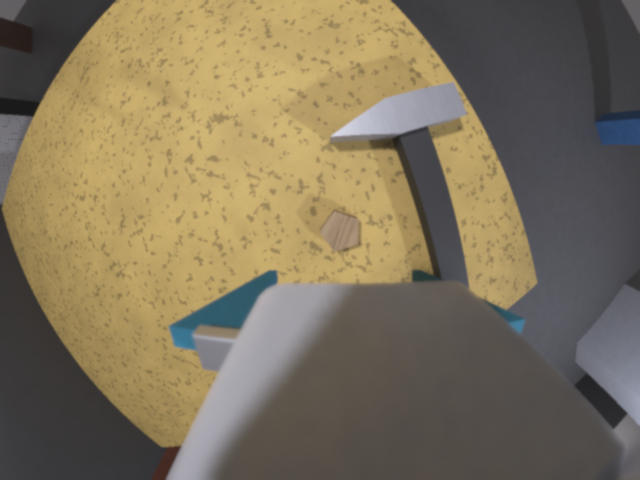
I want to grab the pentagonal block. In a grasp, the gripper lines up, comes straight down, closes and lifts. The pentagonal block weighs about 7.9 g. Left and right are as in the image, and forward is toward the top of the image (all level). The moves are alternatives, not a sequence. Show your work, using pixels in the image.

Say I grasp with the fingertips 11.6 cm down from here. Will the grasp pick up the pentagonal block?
Open fingertips: (300, 229) and (372, 229)
Their height above the table: 0.2 cm
Way in: clear.
The fingers overlap it by 1.3 cm from their tips.
Width at the pads: 3.3 cm
Once gripped, the pads press on it head-on.
Weight: about 7.9 g
Center of mass: (340, 230), 0.2 cm horizontally from the middle of where it's gripped
The pads can hold that.
Answer: Yes.

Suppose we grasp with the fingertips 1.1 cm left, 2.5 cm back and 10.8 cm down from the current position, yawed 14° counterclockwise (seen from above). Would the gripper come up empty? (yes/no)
Open fingertips: (289, 266) and (360, 249)
Their height above the table: 1.1 cm
Way in: clear.
Between the pads: nothing. They close 0.2 cm to the side of it.
Answer: yes

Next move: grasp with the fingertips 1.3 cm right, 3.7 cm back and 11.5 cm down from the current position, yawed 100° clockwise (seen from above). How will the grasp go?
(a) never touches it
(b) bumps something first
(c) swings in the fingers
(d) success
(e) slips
Open fingertips: (342, 298) and (356, 234)
Their height above the table: 0.3 cm
Way in: a finger hits the pentagonal block at (358, 237).
Answer: b

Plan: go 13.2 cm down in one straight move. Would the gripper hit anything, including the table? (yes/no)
Path of the gripper's tip: (346, 275) to (335, 226)
Height above the table: 11.8 cm to -1.4 cm
After 11.9 cm, a finger hits the table at (375, 226).
Answer: yes

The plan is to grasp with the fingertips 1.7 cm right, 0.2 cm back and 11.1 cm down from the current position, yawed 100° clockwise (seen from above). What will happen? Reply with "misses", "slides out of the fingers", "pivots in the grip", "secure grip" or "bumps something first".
Open fingertips: (347, 266) and (362, 196)
Their height above the table: 0.8 cm
Way in: clear.
The fingers overlap it by 0.8 cm from their tips.
Width at the pads: 2.5 cm
Once gripped, the pads press on it about 20° from head-on.
Weight: about 7.9 g
Center of mass: (340, 230), 1.4 cm horizontally from the middle of where it's gripped
The pads can hold that.
Answer: secure grip
